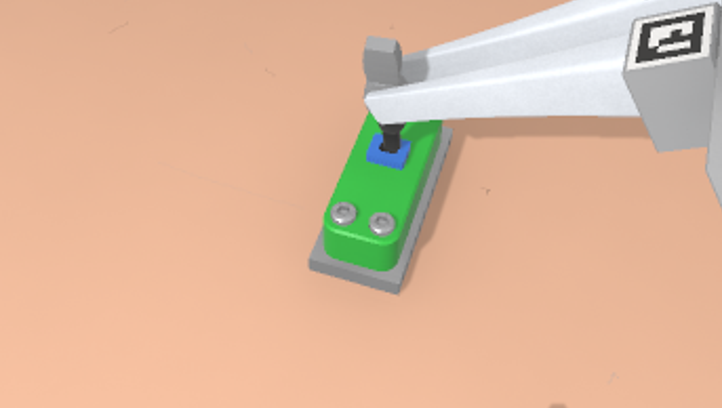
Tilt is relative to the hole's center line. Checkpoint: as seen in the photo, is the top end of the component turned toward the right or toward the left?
left
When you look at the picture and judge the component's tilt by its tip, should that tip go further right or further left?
The tip should go further left.
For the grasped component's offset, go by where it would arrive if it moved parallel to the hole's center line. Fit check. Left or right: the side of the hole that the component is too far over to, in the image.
Right
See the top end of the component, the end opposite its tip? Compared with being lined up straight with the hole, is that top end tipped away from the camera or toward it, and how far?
Toward the camera, 18 degrees.
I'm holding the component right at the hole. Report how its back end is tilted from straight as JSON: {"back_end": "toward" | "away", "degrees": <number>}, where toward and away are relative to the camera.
{"back_end": "toward", "degrees": 18}
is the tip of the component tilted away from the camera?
yes
